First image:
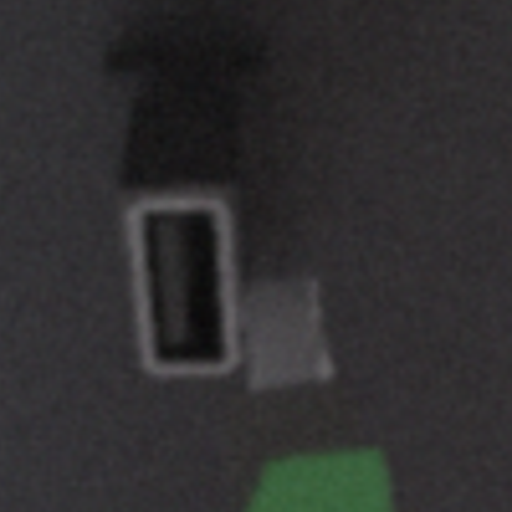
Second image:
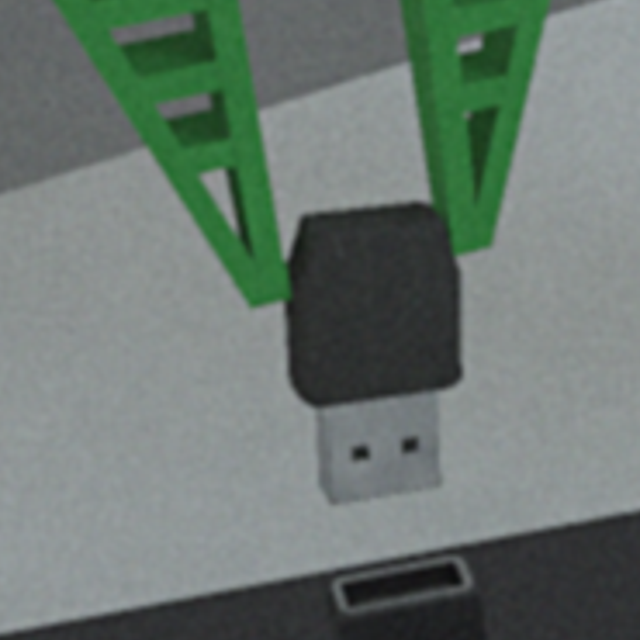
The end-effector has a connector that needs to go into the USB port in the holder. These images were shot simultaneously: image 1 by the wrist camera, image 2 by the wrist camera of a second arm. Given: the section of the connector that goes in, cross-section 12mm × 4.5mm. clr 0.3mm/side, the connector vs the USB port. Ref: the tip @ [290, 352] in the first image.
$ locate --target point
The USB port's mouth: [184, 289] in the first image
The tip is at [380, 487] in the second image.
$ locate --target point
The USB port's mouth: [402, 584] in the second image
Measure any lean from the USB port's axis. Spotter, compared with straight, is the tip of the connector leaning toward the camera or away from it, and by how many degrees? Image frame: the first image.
Toward the camera, 5°

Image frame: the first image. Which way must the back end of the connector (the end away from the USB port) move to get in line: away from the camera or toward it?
Toward it
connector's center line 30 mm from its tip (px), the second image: [370, 221]
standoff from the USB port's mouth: 7.8 mm

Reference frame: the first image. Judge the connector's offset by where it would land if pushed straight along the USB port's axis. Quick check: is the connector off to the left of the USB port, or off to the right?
It's off to the right.

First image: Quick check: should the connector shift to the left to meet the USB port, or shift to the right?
It should shift to the left.
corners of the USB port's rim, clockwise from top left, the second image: [338, 582], [455, 559], [466, 585], [347, 609]
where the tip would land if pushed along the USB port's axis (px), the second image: [387, 548]
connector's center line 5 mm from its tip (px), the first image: [296, 406]
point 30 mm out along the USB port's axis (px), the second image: [372, 335]

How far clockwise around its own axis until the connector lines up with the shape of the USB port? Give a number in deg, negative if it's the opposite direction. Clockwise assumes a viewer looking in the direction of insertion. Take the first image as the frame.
+7

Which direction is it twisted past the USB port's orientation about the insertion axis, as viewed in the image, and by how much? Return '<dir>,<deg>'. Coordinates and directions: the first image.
counterclockwise,7
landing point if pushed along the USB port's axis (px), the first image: [290, 284]
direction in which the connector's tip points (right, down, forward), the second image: [-0.07, 0.86, 0.50]

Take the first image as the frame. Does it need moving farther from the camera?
Yes.

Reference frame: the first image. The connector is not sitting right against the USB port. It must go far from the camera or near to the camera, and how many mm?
Far from the camera, by 0.7 mm.
